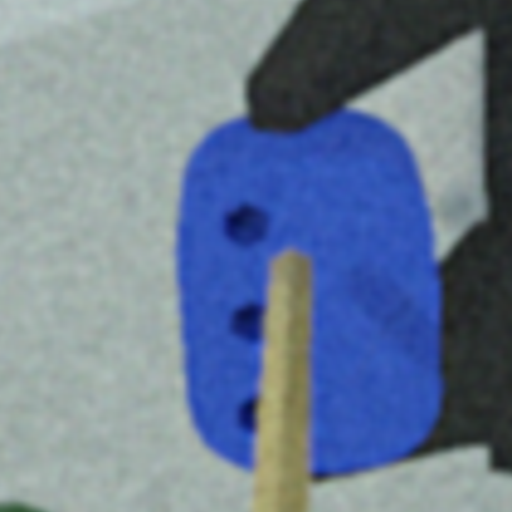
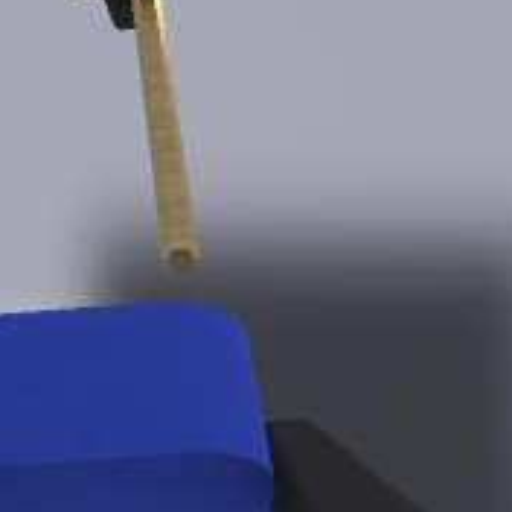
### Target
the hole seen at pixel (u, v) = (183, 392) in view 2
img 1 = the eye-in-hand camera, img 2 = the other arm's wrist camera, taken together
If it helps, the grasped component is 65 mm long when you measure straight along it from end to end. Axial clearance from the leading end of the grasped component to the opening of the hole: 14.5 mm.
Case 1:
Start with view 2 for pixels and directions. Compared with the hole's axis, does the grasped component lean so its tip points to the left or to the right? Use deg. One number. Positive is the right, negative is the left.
-1
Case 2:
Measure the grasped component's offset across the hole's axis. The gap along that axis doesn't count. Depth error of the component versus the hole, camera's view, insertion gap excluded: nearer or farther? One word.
nearer
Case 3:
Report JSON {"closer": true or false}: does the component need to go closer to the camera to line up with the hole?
{"closer": false}
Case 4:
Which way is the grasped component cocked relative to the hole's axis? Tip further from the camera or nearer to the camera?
Nearer
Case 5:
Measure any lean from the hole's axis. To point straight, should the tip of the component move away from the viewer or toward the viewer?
away
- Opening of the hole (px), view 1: [246, 227]
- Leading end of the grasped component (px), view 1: [292, 268]
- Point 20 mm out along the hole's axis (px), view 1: [245, 312]
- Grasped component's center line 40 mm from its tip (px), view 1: [281, 490]
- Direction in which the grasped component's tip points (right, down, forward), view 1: [0.11, -0.35, 0.93]
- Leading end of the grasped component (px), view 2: [181, 261]
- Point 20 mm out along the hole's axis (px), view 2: [162, 247]
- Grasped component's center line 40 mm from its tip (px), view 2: [151, 37]
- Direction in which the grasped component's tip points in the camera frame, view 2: [0.02, 0.77, -0.64]
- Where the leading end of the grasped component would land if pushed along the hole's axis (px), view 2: [198, 371]
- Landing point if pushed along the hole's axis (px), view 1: [289, 210]
